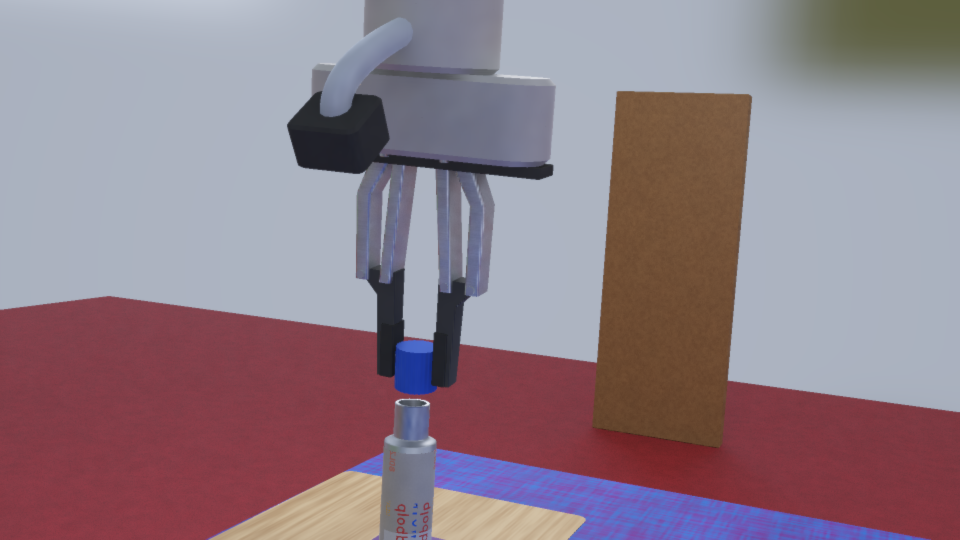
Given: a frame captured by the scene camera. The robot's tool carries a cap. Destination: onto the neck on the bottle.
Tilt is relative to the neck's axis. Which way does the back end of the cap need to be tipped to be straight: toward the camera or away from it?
The back end needs to be tipped away from the camera.

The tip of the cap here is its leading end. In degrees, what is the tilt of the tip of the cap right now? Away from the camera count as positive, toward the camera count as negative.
+7°

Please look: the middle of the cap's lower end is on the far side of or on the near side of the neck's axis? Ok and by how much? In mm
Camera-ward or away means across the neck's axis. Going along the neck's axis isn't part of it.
Hard to tell from this view: probably between 6.0 mm to the near side and 4.0 mm to the far side. I'd look again from closer, or from another side.

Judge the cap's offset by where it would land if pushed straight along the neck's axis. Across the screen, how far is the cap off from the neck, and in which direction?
1.2 mm to the right
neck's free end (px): [412, 402]
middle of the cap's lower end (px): [415, 387]
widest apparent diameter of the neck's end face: 35 px
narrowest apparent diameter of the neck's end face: 8 px
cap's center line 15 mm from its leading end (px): [416, 361]
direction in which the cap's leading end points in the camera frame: [-0.06, 0.97, 0.22]
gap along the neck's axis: 9.4 mm
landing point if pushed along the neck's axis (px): [414, 403]
